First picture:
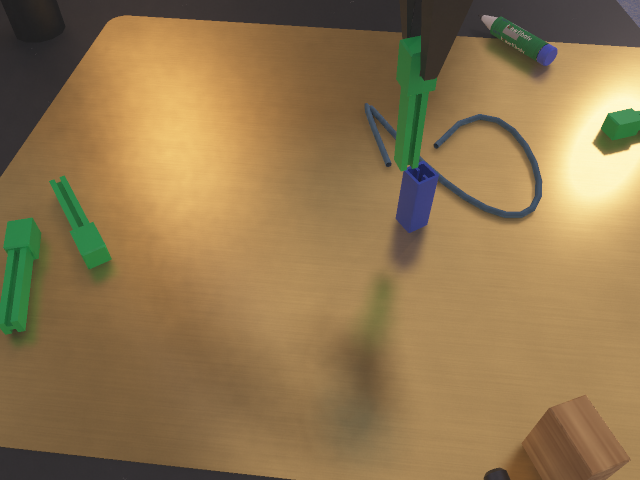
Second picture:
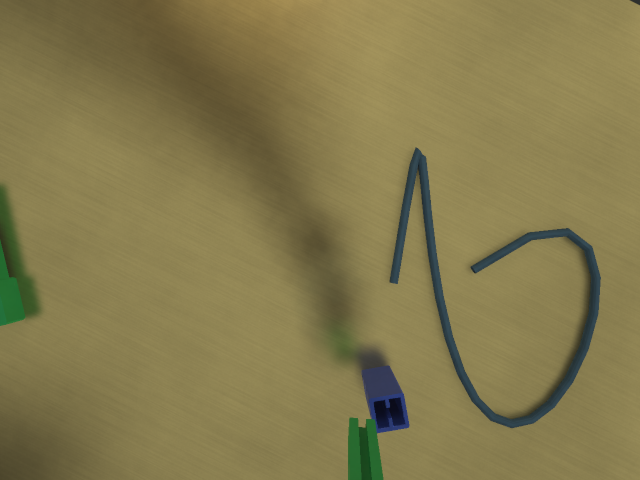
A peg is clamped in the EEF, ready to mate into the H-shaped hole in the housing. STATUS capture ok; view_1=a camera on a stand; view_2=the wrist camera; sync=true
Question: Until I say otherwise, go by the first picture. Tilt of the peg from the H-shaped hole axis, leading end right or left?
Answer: right
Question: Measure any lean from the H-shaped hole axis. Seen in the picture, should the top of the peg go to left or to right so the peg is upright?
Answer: right
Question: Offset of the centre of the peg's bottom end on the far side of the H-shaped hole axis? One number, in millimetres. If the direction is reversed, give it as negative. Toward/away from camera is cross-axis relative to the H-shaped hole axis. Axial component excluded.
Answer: -10
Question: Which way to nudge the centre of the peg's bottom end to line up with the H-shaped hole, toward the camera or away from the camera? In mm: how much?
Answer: 10 mm away
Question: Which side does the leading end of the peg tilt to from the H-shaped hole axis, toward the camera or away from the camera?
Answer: away
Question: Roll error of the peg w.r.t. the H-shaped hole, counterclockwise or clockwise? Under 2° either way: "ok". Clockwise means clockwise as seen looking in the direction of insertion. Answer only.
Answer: clockwise
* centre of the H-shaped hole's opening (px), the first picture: x=421, y=172
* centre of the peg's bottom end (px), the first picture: x=405, y=163
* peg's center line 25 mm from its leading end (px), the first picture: x=409, y=130
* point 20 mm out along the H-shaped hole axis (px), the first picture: x=426, y=147
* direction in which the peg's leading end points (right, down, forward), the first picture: [0.03, 0.62, 0.78]
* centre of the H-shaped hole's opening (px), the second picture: x=389, y=413
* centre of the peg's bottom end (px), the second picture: x=361, y=431
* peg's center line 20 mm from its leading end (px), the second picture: x=362, y=453
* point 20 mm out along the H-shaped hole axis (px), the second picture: x=395, y=431
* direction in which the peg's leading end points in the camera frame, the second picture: [0.06, -0.02, 1.00]
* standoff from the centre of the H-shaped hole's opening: 14 mm
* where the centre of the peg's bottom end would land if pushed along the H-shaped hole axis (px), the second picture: x=359, y=418
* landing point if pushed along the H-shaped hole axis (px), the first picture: x=403, y=180
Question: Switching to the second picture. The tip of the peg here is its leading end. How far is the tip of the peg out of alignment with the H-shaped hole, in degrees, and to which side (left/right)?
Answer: 3 degrees, right
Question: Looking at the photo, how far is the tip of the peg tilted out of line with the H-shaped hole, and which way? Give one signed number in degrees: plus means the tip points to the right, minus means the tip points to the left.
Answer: 3°
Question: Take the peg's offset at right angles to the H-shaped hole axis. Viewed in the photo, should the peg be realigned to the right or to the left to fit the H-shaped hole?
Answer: Right
